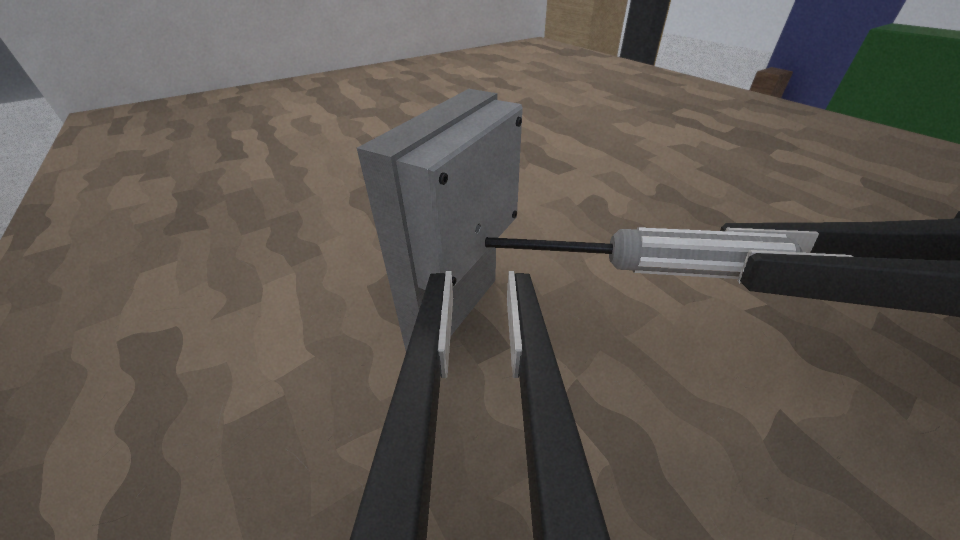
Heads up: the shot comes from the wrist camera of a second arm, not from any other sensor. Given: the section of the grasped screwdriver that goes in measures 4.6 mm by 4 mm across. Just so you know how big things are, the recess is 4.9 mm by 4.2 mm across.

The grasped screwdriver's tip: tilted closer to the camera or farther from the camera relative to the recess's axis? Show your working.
If it were straight, the grasped screwdriver would be seen about 66° from end-on
It's seen about 83° from end-on
Its back end leans 83 - 66 = 17° farther from the camera, so its tip points closer to the camera
Answer: closer
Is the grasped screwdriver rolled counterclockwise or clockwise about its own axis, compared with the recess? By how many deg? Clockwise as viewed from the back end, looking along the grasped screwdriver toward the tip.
Can't tell exactly from this view: somewhere between 23° clockwise and 23° counterclockwise. I'd look again from closer, or from another side.
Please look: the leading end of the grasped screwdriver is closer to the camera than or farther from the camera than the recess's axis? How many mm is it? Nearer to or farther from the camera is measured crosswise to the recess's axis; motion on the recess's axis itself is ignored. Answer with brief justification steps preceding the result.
Tip at (485, 242), recess at (478, 228)
Gap along the axis ≈ 1.1 mm
Pushed straight in, it lands at (483, 241)
Its miss has a component of 9.1 px farther from the camera
Scale that way ≈ 0.94 px/mm
Offset = 9.1 / 0.94 = 9.7 mm
Answer: farther, 9.7 mm
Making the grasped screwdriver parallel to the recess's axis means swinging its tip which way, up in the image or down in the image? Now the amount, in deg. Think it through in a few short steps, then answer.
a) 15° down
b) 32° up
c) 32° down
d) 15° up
Tip at (485, 242)
50 mm back along its center line: (599, 248)
If it were straight, that would be at (593, 278)
The difference has a component of 31.3 px up in the image
At about 2.4 px/mm, that's 31.3 / 2.4 = 13.0 mm
Its back end leans asin(13.0 / 50) = 15° that way, so its tip points down in the image
Answer: d
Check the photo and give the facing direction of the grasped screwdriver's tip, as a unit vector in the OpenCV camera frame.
[-0.99, -0.06, 0.13]
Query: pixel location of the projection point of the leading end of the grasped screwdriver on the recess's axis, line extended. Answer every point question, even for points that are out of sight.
(480, 229)
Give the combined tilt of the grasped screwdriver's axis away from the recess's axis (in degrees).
22°
